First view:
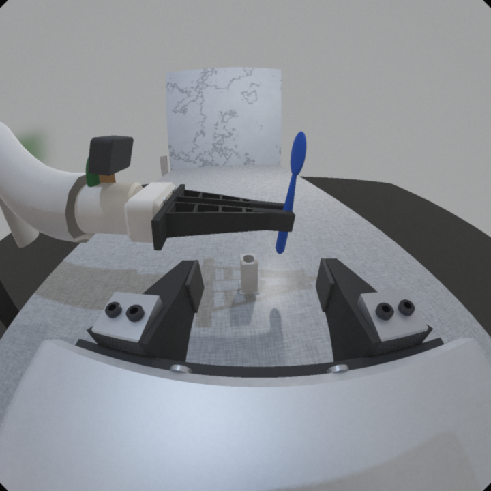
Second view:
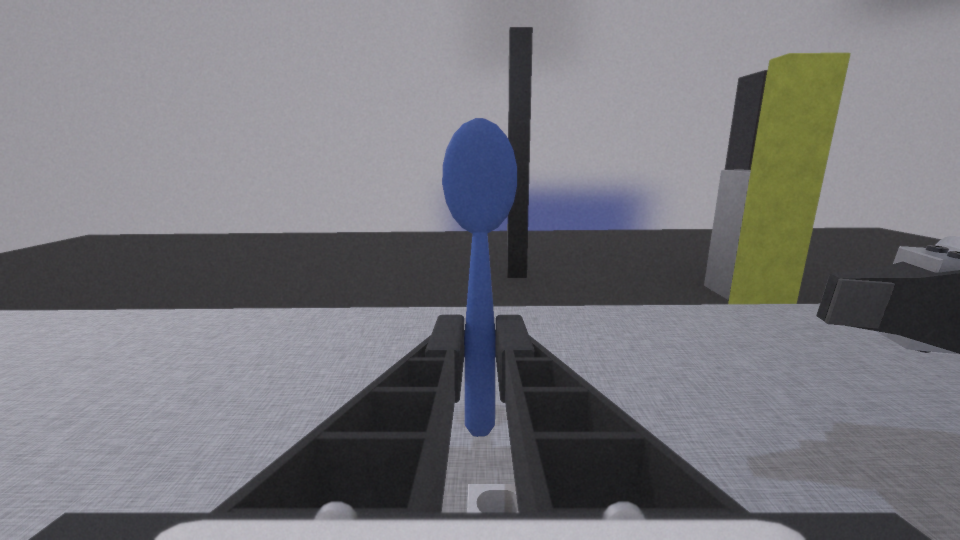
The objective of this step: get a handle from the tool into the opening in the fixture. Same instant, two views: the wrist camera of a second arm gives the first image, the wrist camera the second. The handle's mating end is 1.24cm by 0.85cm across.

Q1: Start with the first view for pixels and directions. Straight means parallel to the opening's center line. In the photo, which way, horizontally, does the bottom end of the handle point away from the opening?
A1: Left
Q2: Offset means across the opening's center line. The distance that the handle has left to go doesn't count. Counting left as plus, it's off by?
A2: -31.1 mm
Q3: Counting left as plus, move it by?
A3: 31.1 mm
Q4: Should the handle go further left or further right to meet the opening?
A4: left
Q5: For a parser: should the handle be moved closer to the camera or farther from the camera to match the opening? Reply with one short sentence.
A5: It should be moved closer to the camera.
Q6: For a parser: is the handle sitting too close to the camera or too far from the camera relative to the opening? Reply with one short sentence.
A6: It is too far from the camera.
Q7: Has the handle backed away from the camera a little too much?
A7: Yes
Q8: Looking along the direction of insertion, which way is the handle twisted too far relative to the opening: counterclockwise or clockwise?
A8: counterclockwise
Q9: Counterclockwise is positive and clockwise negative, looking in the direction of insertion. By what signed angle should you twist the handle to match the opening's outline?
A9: -7°
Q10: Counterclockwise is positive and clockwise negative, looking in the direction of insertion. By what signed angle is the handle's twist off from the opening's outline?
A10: +7°
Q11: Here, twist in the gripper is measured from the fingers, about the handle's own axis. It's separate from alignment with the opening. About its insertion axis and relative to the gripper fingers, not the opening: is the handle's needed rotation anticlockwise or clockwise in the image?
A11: clockwise
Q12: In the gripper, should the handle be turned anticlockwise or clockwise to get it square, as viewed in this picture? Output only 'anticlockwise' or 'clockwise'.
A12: clockwise
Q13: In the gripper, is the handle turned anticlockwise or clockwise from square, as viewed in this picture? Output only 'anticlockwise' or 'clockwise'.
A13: anticlockwise
